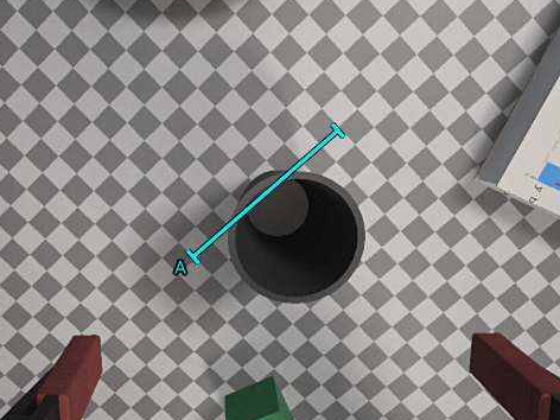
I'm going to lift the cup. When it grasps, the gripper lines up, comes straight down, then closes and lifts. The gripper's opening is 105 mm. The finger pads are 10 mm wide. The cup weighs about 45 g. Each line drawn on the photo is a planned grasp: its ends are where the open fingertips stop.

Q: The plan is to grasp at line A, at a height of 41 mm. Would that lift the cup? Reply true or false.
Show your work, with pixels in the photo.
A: Open fingertips: (192, 256) and (337, 130)
Way in: clear.
The fingers overlap it by 36 mm from their tips.
Width at the pads: 55 mm
Once gripped, the pads press on it about 20° from head-on.
Weight: about 45 g
Center of mass: (284, 218), 19 mm horizontally from the middle of where it's gripped
The pads can hold that.
Answer: true
